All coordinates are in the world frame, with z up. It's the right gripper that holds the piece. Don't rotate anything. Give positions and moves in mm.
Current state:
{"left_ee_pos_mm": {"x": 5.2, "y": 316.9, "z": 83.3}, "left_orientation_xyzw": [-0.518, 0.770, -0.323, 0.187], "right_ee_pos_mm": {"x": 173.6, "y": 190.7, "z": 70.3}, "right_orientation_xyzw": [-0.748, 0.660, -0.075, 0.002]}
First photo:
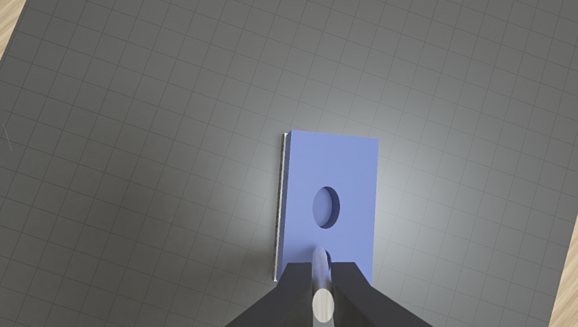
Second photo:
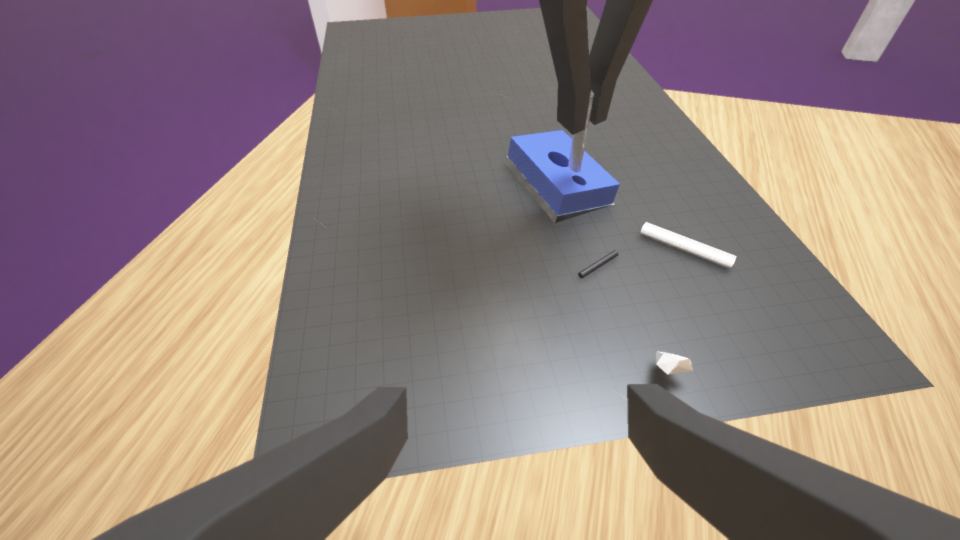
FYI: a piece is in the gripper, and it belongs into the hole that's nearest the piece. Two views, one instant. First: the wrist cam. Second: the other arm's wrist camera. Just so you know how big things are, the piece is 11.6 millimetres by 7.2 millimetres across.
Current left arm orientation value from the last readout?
[-0.518, 0.770, -0.323, 0.187]
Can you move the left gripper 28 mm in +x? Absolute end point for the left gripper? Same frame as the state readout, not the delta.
{"x": 33.2, "y": 316.9, "z": 83.3}
